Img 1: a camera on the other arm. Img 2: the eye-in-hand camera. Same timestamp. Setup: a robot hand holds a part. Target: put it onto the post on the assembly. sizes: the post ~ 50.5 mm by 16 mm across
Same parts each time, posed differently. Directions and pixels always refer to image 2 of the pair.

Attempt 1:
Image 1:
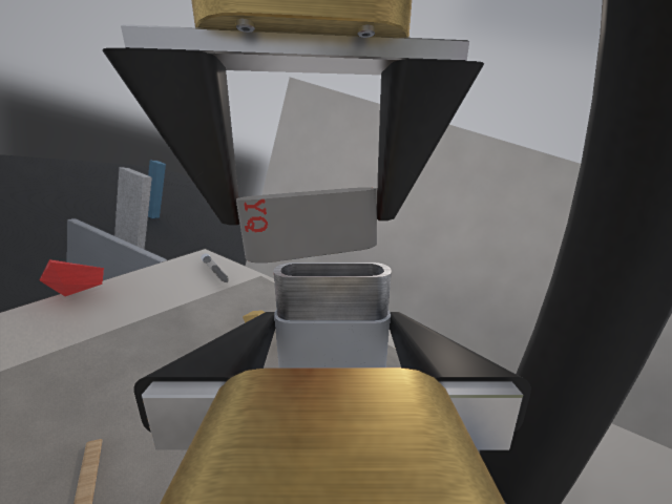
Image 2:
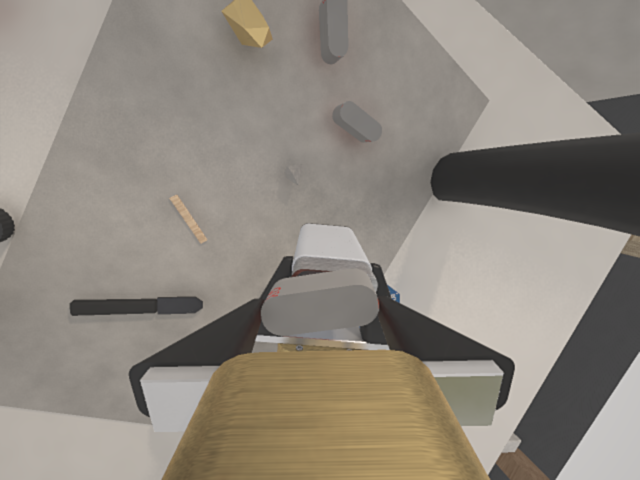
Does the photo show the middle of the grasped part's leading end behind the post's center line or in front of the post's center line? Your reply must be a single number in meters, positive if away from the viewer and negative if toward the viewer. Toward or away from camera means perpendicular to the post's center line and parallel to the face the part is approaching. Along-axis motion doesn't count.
-0.0010

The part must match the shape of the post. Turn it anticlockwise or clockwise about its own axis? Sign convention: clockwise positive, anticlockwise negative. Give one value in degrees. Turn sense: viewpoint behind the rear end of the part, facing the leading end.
15

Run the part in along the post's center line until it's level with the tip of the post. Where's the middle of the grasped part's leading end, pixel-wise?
[320, 283]

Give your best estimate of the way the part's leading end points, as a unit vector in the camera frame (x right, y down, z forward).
[0.05, -0.24, 0.97]

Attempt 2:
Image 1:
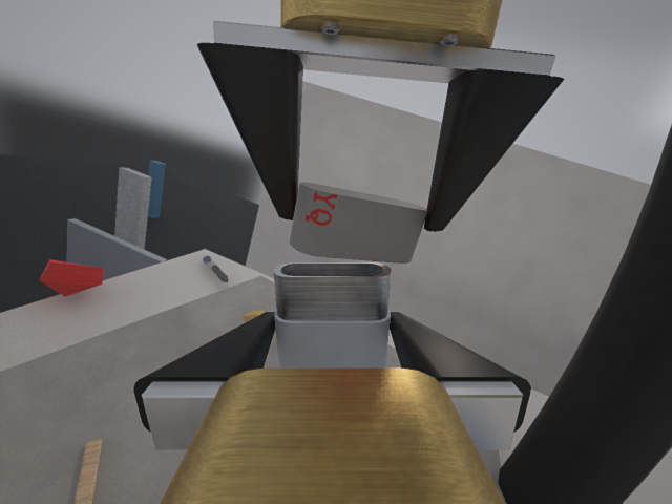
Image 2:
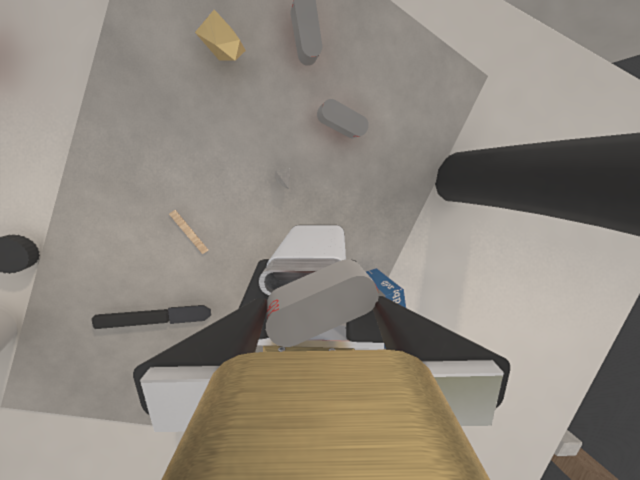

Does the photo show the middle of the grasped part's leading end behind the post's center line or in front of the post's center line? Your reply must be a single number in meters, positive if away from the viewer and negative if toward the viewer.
-0.0023

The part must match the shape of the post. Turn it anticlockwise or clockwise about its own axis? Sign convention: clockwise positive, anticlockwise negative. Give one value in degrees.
21

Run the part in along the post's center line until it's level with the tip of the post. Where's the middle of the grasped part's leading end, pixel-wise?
[317, 283]

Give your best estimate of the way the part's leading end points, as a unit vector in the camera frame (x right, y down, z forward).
[-0.14, -0.27, 0.95]

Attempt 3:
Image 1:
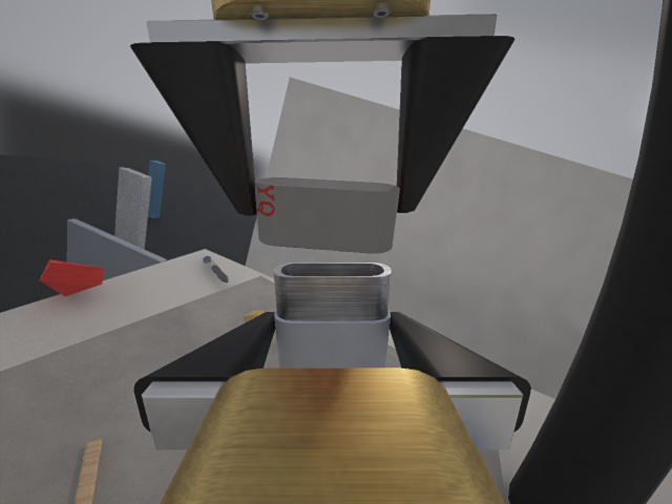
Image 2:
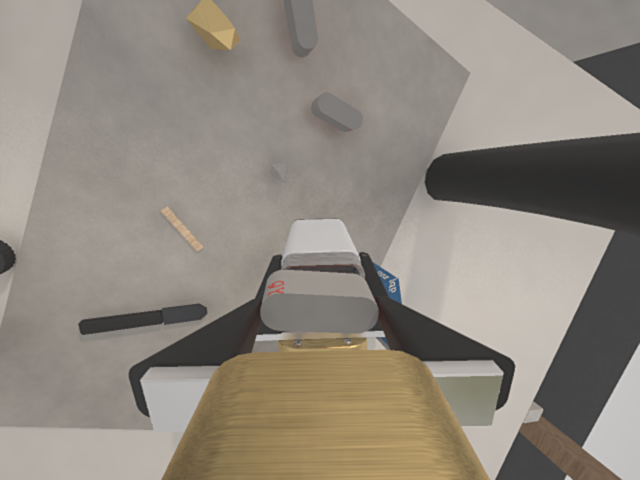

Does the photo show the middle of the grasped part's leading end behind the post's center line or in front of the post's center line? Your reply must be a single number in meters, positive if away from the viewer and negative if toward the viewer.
0.0001

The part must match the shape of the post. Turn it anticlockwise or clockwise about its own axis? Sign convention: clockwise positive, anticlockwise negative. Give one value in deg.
-7

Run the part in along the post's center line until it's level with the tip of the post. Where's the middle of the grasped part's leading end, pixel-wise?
[317, 278]

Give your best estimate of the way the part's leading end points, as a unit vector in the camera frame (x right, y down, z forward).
[-0.06, -0.37, 0.93]

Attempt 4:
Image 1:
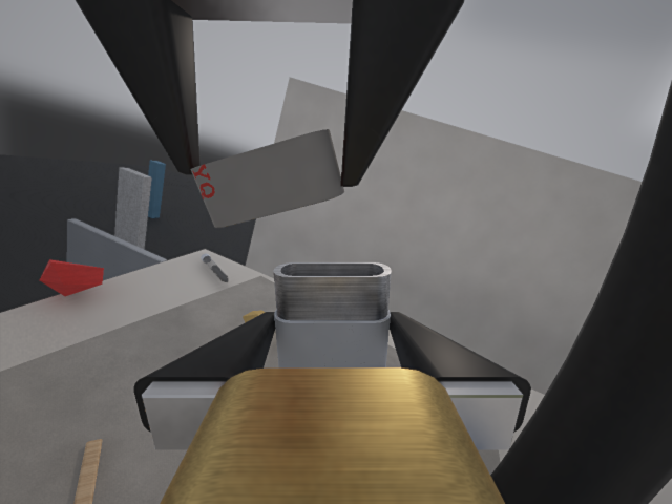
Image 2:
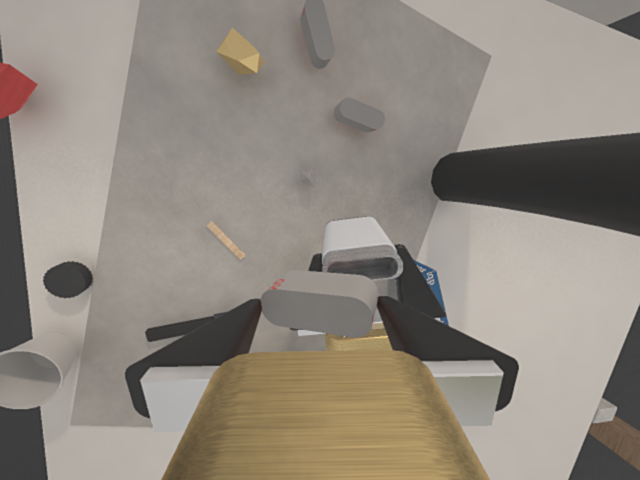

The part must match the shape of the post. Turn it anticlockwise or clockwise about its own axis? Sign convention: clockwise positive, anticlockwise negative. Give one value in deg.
-5

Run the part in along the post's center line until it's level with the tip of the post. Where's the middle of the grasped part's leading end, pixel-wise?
[327, 271]

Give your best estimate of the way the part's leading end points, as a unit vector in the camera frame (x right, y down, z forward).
[0.31, -0.31, 0.90]
